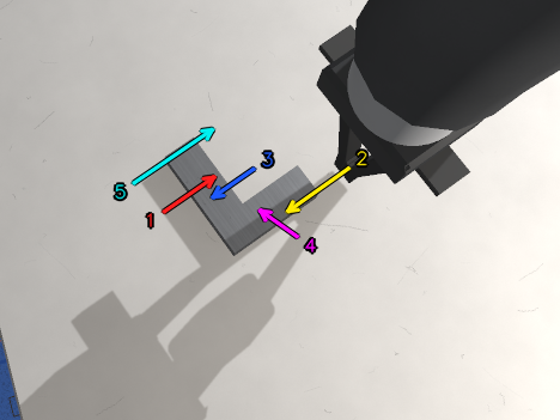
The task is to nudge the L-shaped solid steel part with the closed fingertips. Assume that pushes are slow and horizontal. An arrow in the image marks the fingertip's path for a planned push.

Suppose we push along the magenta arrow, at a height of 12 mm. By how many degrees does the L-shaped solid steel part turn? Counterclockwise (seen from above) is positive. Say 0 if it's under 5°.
0
